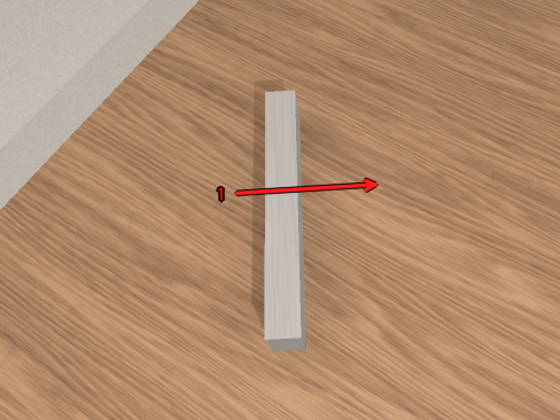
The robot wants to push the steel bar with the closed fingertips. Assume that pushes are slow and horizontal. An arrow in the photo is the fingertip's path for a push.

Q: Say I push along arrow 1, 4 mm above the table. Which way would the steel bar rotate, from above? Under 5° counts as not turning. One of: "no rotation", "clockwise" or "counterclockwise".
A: clockwise
